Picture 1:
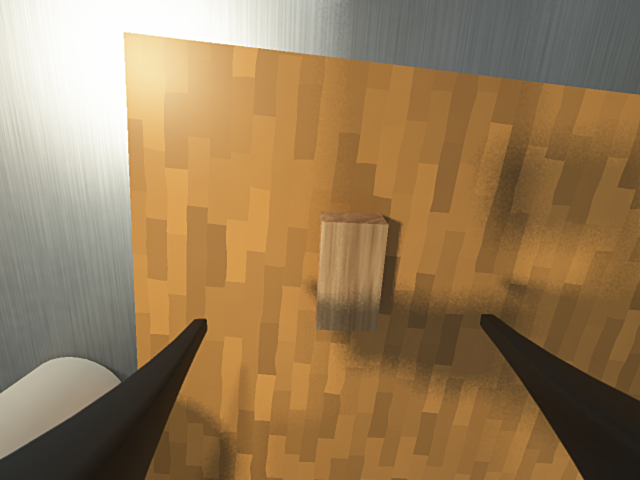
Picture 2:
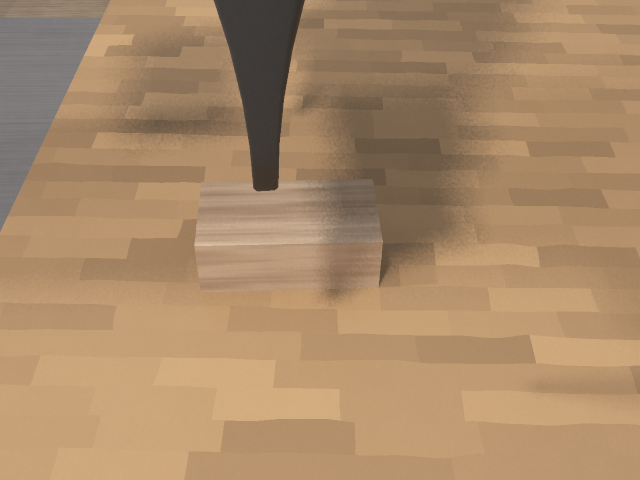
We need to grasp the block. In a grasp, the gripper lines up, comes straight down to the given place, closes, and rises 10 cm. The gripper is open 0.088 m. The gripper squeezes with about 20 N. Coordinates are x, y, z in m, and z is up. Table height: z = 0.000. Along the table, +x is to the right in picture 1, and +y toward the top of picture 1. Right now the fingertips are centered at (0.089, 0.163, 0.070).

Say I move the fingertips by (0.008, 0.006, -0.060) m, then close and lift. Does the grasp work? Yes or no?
Yes

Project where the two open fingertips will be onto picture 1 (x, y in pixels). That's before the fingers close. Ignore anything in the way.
(257, 245) and (445, 243)

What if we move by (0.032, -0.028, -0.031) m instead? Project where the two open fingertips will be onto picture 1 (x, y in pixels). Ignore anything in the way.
(308, 342) and (515, 339)

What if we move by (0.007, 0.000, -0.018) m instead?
(239, 298) and (478, 294)

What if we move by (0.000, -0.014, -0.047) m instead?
(237, 297) and (432, 294)

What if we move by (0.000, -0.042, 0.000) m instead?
(218, 428) and (465, 423)

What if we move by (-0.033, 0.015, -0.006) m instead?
(103, 274) and (376, 271)

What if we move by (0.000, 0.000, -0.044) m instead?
(234, 271) and (438, 268)
